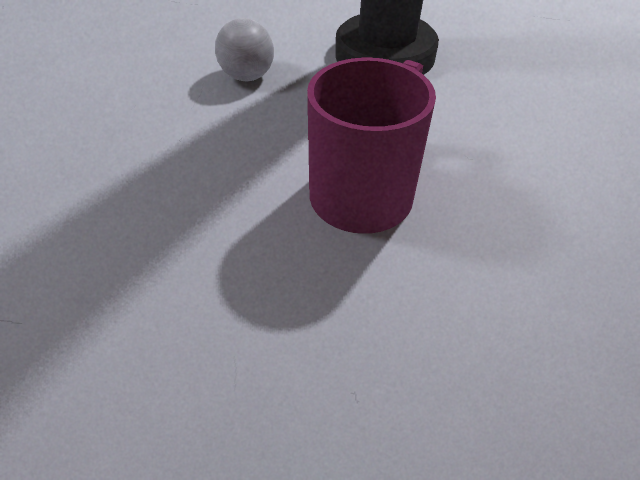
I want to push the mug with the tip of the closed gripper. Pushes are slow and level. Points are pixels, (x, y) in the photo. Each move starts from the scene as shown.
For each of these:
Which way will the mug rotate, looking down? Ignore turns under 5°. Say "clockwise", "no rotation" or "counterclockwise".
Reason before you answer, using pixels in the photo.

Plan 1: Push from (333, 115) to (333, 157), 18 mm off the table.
Center of mass: (369, 149)
Looking along the push, its line passes 22 mm right of the center of mass.
Pushing on the right turns it counterclockwise.
Answer: counterclockwise

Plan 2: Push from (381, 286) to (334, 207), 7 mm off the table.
Center of mass: (369, 149)
Looking along the push, its line passes 29 mm left of the center of mass.
Pushing on the left turns it clockwise.
Answer: clockwise

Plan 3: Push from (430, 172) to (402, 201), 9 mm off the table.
Center of mass: (369, 149)
Looking along the push, its line passes 29 mm left of the center of mass.
Pushing on the left turns it clockwise.
Answer: clockwise
